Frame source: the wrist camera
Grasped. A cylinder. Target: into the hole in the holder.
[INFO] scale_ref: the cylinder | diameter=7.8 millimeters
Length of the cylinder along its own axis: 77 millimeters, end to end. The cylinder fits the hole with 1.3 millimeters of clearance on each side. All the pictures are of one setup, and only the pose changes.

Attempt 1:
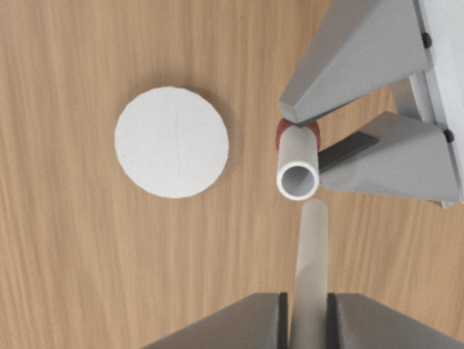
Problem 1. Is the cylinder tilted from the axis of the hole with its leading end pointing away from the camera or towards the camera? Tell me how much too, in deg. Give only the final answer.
away, 2°
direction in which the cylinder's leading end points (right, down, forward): [0.05, -0.53, 0.85]

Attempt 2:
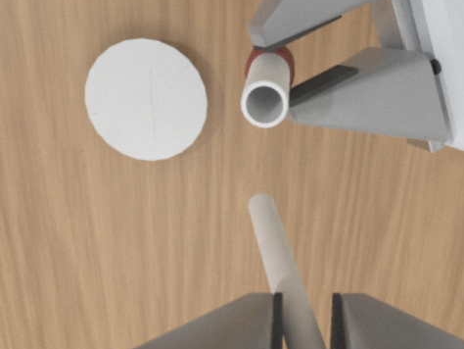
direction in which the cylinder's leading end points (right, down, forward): [-0.19, -0.55, 0.81]

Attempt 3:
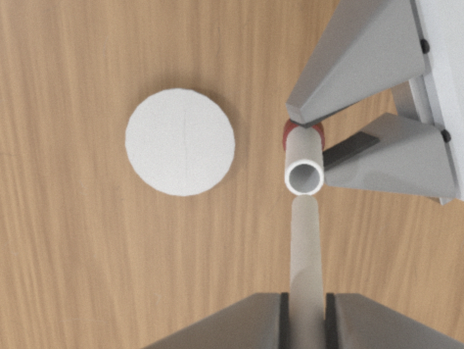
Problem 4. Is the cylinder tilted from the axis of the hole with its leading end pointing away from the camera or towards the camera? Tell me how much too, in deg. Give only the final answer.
0°
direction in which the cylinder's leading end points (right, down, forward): [0.00, -0.55, 0.84]

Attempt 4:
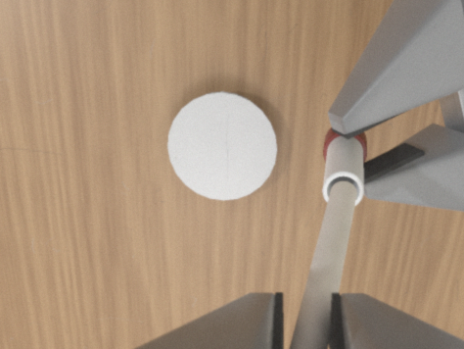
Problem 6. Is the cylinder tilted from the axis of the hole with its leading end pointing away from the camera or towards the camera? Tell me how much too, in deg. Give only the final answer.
towards, 5°
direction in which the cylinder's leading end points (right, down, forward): [0.17, -0.61, 0.77]

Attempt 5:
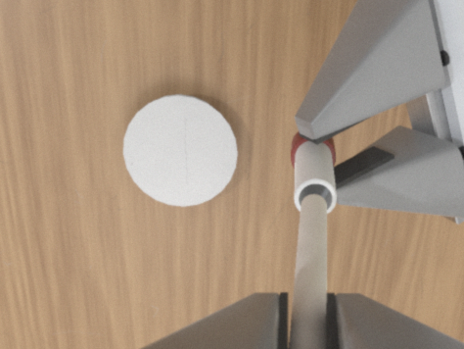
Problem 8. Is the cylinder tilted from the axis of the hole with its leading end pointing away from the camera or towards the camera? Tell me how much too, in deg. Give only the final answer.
0°
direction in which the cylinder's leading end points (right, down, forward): [0.04, -0.55, 0.84]

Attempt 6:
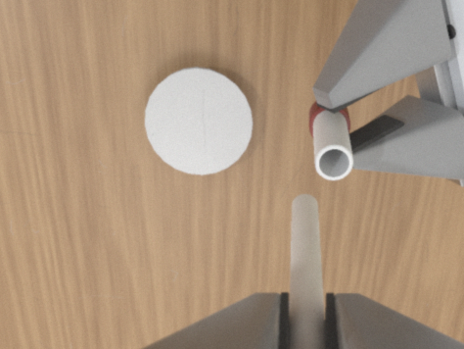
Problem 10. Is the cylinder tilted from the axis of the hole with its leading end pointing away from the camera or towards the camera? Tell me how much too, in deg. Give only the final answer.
away, 3°
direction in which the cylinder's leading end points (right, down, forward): [0.00, -0.55, 0.84]

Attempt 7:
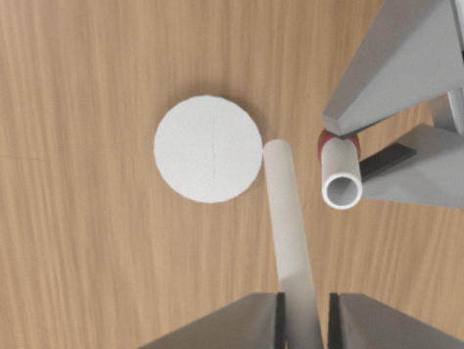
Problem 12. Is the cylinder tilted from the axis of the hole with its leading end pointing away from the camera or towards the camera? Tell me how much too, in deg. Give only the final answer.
towards, 20°
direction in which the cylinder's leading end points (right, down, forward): [-0.12, -0.79, 0.60]
